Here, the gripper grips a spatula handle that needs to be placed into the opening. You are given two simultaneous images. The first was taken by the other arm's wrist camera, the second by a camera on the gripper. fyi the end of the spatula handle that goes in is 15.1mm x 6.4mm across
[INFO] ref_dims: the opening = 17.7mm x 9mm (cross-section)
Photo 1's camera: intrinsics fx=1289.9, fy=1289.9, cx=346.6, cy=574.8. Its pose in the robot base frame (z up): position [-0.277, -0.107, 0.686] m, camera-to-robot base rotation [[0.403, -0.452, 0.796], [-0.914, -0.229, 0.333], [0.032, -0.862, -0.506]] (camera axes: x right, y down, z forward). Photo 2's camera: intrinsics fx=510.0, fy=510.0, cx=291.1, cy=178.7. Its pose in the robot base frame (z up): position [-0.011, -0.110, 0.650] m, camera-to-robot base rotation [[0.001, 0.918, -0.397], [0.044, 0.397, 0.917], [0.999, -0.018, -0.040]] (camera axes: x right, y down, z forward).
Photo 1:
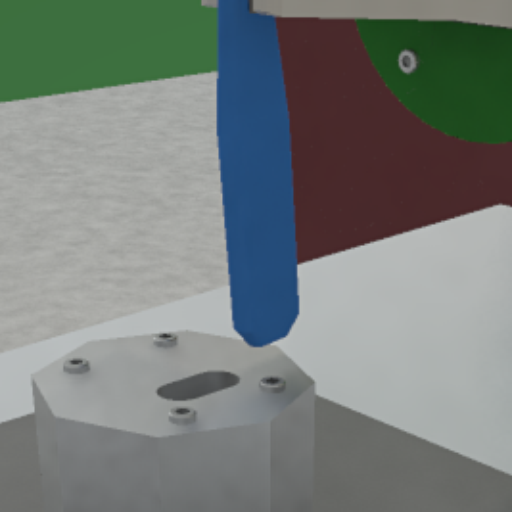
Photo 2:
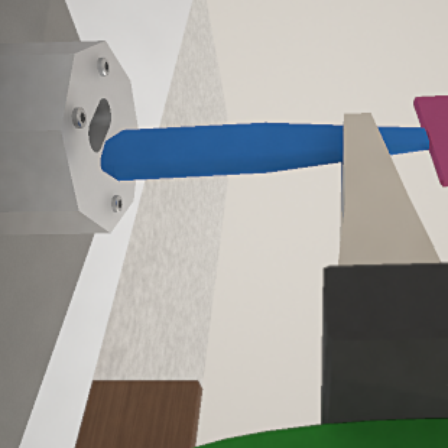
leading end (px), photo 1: (268, 339)
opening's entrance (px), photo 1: (198, 385)
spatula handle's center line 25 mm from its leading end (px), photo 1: (259, 209)
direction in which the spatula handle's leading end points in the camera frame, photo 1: [0.03, 0.84, 0.54]
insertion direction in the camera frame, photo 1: [-0.03, 0.86, 0.51]
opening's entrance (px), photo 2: (100, 124)
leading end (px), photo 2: (105, 155)
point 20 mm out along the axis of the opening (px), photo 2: (173, 123)
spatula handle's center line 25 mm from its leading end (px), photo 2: (207, 150)
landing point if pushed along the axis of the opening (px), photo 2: (80, 156)
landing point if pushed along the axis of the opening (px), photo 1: (268, 369)

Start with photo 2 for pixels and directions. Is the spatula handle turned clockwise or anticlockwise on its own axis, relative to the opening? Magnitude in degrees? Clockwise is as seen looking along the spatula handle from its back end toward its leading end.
1° anticlockwise

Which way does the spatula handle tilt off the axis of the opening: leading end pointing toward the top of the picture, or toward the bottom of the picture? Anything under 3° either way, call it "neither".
neither

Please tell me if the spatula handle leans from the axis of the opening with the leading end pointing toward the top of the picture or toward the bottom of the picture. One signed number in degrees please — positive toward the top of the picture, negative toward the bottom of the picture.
-2

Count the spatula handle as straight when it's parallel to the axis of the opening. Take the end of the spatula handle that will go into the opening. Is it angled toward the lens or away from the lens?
Toward the lens

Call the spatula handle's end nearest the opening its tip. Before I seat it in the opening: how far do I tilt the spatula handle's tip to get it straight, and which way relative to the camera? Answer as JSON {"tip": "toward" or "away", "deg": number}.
{"tip": "away", "deg": 4}

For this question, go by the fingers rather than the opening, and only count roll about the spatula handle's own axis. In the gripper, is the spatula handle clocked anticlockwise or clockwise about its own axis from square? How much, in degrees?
4° clockwise

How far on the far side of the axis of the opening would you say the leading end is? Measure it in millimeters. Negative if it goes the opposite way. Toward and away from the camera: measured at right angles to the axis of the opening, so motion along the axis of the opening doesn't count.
-13.2

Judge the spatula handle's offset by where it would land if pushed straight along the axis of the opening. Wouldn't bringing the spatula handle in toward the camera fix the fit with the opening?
No
